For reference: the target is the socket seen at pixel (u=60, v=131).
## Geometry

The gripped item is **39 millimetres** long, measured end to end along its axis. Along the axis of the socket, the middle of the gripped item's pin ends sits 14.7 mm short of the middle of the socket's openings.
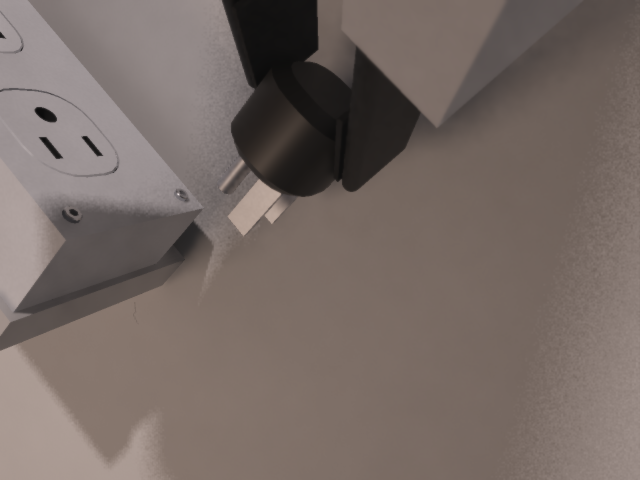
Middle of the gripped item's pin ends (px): (238, 205)
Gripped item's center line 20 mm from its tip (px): (283, 151)
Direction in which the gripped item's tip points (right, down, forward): [-0.61, 0.61, 0.51]
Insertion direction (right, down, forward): [-0.65, 0.64, 0.41]
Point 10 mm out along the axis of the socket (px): (79, 101)

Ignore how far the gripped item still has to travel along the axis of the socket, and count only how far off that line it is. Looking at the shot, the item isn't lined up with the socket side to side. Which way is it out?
Right

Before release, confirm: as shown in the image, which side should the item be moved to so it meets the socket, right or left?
Left

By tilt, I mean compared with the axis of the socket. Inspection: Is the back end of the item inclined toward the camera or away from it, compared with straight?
The back end is inclined 6.3° toward the camera.

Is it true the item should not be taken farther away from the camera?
No

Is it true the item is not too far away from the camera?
Yes

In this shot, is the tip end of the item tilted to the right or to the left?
It's tilted to the right.

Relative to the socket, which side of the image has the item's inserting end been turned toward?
Right
